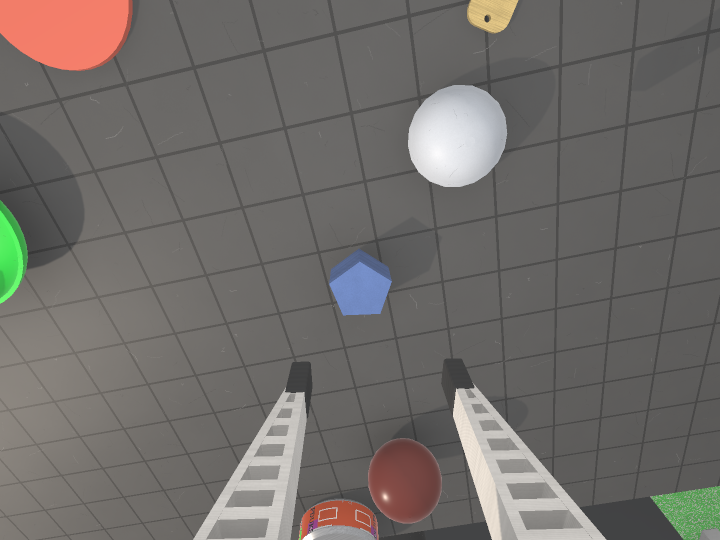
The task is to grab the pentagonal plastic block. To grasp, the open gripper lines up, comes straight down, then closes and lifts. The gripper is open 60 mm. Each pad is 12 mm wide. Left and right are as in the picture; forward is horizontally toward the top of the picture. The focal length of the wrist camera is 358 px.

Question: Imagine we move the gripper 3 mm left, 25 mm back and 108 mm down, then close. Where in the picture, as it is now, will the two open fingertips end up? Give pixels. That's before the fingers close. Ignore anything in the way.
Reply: (324, 305) and (403, 304)

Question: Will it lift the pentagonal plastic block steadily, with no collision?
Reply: Yes

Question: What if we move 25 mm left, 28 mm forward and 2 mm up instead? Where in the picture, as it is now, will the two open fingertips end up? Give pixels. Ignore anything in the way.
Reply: (248, 325) and (390, 322)

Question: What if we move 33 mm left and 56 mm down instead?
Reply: (266, 312) and (365, 311)

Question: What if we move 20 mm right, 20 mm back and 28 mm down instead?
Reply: (354, 369) and (462, 367)

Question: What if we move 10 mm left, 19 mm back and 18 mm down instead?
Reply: (297, 379) and (411, 377)
